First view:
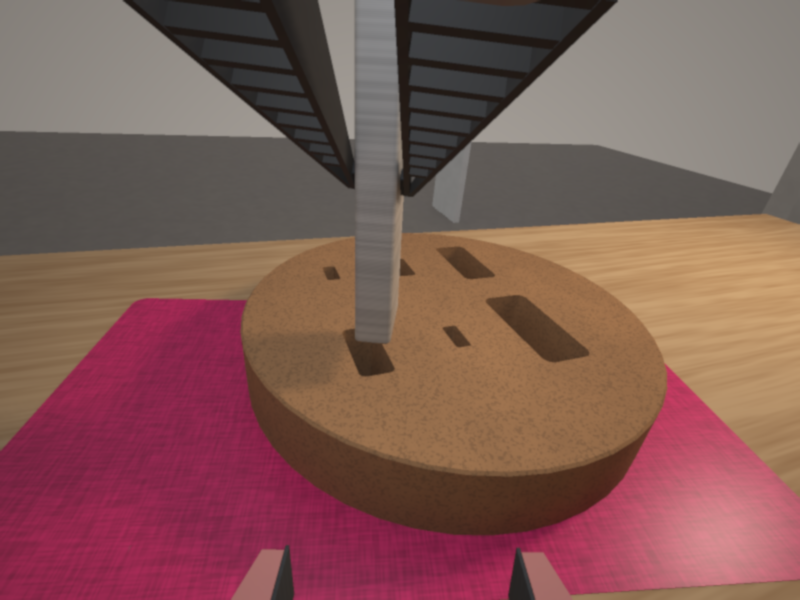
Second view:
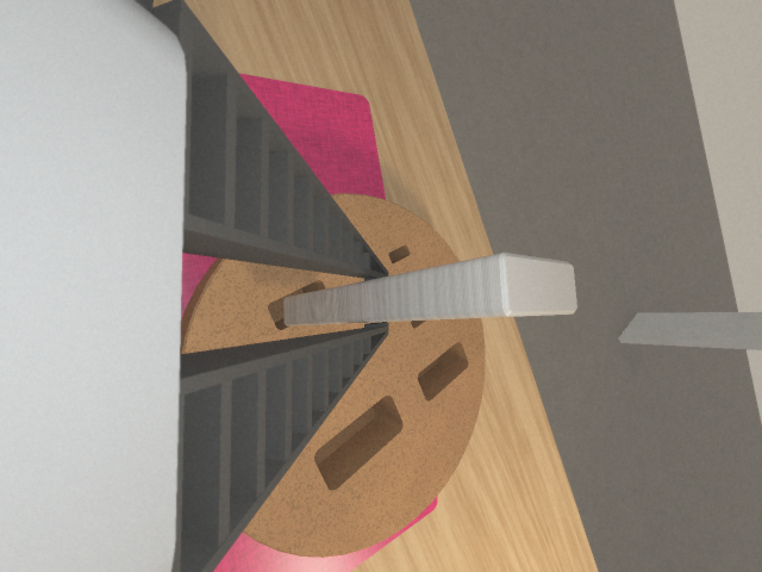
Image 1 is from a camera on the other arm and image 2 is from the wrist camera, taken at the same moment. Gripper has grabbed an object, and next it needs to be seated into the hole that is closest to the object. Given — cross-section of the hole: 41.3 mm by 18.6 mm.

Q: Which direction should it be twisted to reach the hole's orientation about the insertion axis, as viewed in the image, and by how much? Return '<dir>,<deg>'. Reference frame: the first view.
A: counterclockwise,25
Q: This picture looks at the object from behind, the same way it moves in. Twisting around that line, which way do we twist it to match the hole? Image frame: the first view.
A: Counterclockwise.
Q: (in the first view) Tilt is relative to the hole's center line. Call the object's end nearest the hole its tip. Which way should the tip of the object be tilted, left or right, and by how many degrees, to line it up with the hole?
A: Left, 2 degrees
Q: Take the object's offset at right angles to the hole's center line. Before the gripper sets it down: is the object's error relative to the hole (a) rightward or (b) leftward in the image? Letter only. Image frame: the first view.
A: a
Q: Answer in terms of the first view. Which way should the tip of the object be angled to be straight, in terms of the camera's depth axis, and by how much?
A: Away from the camera, 2°
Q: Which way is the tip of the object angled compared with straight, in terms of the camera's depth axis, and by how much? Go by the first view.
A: Toward the camera, 2°
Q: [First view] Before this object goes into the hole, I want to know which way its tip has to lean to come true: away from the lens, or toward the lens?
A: Away from the lens
